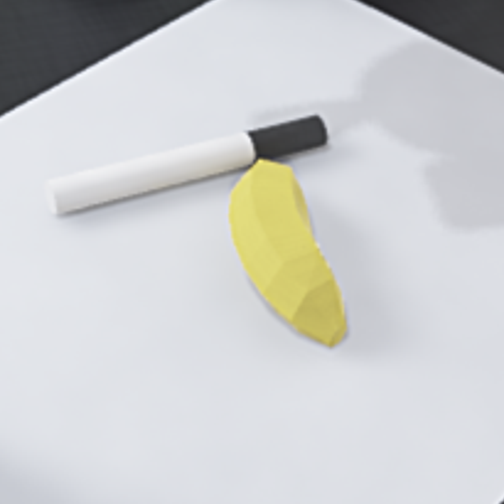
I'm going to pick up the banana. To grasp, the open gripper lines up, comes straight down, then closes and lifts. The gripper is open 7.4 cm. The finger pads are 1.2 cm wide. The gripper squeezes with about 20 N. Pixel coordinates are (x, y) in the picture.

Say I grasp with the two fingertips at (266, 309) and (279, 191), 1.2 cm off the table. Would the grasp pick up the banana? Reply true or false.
false
